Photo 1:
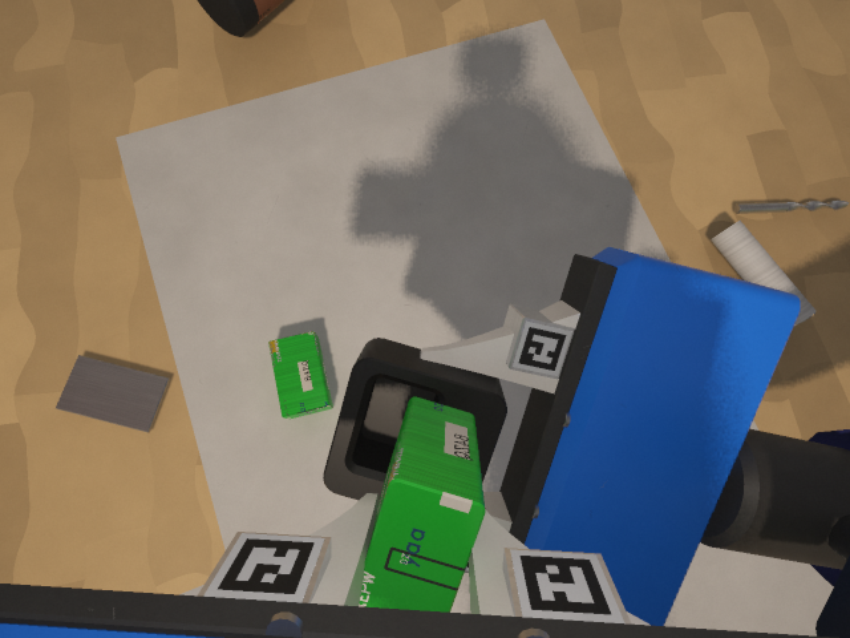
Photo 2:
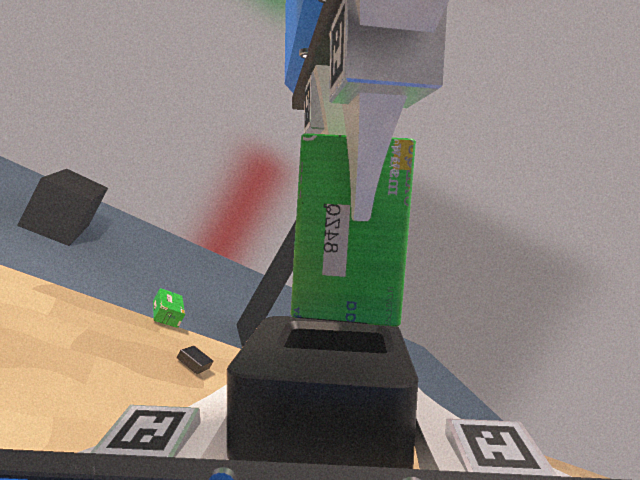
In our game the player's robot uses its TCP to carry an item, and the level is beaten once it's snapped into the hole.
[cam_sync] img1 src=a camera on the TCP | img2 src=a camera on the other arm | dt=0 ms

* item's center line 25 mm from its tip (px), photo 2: (351, 223)
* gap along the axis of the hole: 10 mm
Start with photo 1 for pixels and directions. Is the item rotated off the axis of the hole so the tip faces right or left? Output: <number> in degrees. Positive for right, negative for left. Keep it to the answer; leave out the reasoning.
+1
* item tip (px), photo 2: (345, 312)
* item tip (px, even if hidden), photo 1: (429, 450)
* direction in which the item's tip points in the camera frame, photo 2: [-0.06, 0.99, 0.08]
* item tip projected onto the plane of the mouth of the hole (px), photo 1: (430, 434)
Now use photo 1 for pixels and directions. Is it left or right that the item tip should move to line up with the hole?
left
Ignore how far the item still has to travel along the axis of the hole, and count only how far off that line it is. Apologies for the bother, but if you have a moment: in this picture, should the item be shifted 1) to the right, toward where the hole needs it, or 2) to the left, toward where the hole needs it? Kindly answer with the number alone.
2
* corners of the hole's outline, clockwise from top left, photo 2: (292, 322), (382, 327), (388, 351), (281, 344)
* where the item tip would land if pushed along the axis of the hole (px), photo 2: (344, 348)
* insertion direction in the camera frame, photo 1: [0.04, -0.23, 0.97]
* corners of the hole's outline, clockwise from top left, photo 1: (374, 377), (441, 397), (413, 484), (349, 466)
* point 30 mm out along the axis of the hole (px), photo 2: (339, 239)
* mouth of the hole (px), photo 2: (335, 335)
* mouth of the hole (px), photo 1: (394, 432)
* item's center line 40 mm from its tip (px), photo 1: (420, 534)
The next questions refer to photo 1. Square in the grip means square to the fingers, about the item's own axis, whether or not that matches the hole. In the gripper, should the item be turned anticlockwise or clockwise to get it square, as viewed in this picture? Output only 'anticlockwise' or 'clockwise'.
anticlockwise
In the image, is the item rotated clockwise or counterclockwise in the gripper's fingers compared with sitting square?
clockwise
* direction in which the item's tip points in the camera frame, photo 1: [0.05, -0.19, 0.98]
